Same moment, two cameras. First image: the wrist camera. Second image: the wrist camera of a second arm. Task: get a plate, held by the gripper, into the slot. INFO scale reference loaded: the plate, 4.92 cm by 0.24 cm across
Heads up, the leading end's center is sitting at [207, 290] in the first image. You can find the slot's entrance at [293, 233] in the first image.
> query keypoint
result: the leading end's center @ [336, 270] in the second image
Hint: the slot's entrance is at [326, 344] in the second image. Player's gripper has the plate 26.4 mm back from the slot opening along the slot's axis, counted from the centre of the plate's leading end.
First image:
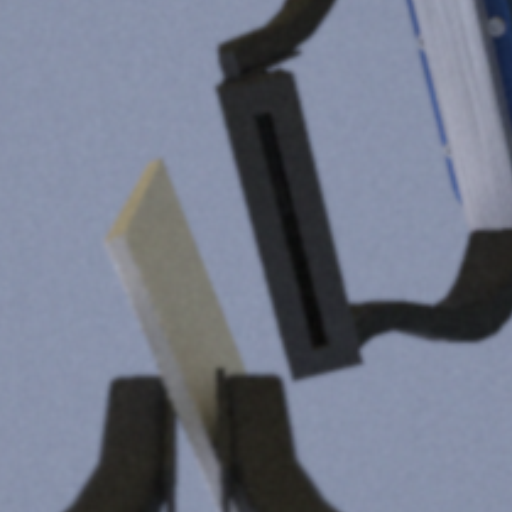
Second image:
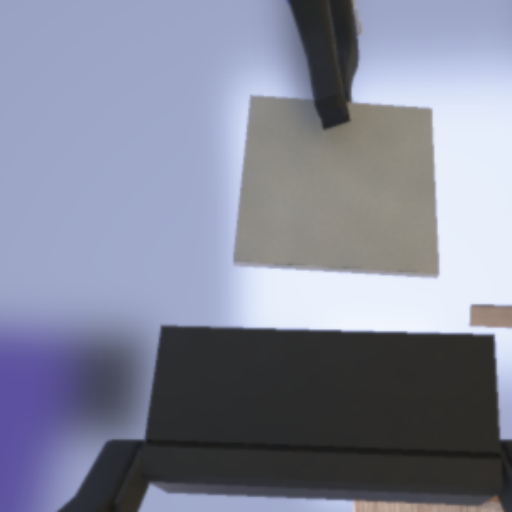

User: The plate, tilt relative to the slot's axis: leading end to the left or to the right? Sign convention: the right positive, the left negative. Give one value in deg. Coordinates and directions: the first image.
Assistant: 3
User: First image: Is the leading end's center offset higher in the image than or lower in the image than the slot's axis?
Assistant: lower
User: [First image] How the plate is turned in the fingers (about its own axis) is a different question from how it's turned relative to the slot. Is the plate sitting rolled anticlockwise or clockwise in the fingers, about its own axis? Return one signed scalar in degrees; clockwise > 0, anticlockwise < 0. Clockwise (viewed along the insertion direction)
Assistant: -20
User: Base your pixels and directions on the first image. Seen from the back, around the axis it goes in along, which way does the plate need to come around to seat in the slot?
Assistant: Clockwise
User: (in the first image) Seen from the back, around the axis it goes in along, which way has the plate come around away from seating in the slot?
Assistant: Counterclockwise
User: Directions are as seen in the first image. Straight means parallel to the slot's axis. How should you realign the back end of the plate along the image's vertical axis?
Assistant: Tilt it up
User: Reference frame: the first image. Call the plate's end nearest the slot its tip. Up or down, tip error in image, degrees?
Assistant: Up 2°
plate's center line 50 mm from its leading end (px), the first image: [193, 416]
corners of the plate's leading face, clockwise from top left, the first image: [148, 162], [162, 157], [262, 410], [249, 414]
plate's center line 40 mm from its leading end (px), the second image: [340, 139]
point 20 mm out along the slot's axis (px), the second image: [331, 255]
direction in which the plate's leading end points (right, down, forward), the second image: [-0.03, 0.92, -0.39]
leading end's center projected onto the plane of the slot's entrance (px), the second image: [331, 374]
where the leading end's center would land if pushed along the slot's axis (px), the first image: [205, 254]
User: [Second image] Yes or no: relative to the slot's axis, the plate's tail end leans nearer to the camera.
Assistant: no
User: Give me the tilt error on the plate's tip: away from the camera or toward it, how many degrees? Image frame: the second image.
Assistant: Toward the camera, 3°
